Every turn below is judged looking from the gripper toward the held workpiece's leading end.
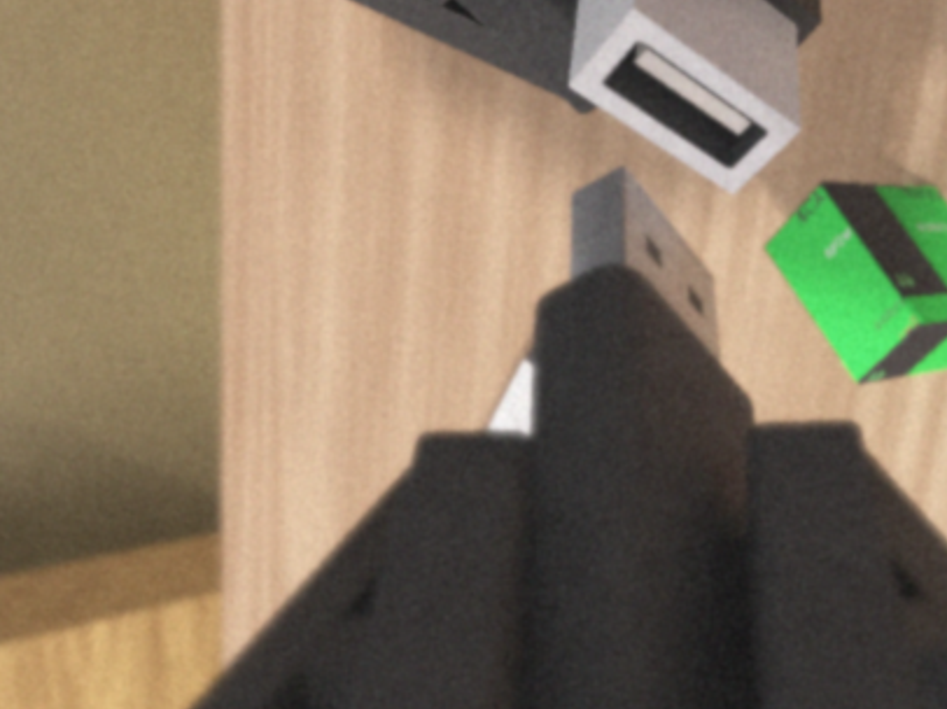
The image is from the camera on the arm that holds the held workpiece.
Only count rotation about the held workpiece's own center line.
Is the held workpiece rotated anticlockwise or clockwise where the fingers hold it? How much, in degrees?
Anticlockwise, 31°
